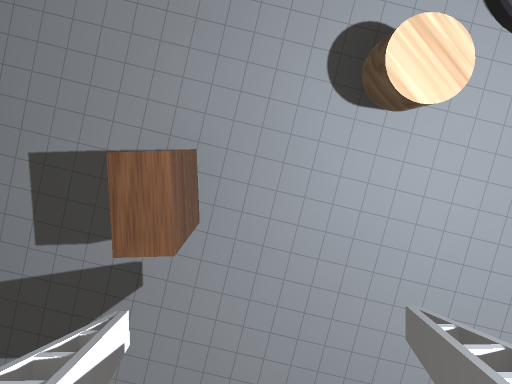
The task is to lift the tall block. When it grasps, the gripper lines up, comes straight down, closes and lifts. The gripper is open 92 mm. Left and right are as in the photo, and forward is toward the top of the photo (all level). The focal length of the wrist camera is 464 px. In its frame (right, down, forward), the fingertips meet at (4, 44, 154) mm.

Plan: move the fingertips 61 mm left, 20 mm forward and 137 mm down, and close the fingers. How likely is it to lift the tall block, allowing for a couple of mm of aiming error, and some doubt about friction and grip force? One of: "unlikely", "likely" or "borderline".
likely
